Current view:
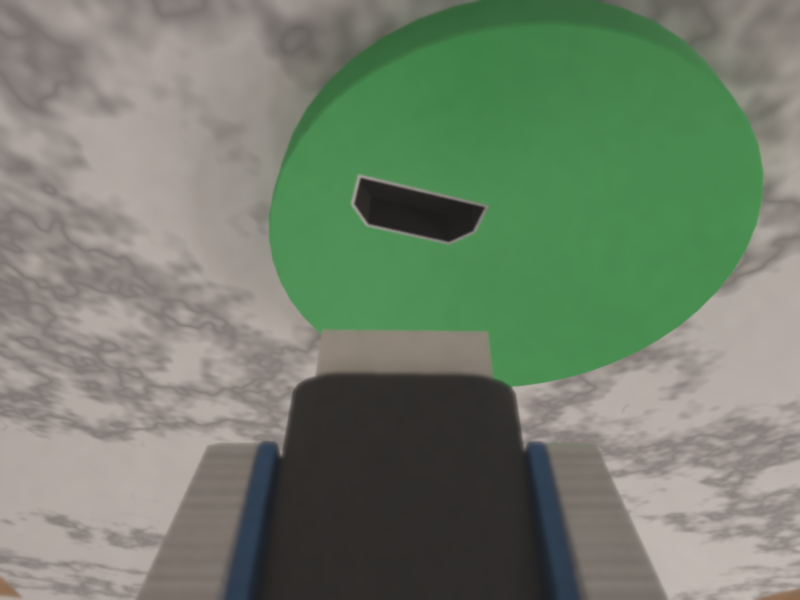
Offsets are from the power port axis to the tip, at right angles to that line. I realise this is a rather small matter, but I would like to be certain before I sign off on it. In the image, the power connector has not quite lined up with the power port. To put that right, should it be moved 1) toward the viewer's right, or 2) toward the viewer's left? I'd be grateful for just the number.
1
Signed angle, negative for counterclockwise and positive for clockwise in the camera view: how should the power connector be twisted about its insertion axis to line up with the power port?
15°
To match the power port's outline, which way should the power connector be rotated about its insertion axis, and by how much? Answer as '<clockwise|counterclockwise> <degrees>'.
clockwise 15
